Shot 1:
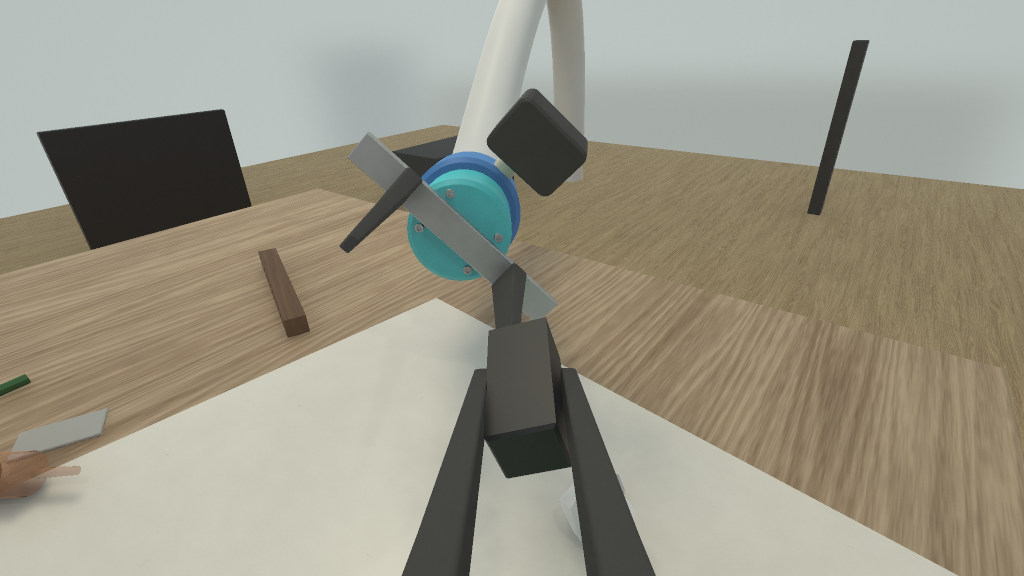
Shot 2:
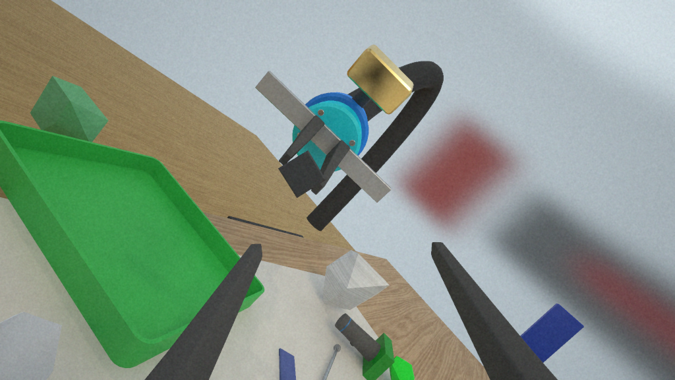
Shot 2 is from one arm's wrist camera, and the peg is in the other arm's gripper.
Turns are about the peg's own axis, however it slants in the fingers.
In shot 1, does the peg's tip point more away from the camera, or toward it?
away
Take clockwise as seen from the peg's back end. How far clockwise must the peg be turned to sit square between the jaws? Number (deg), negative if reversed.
15.6
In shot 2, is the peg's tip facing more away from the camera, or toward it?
toward
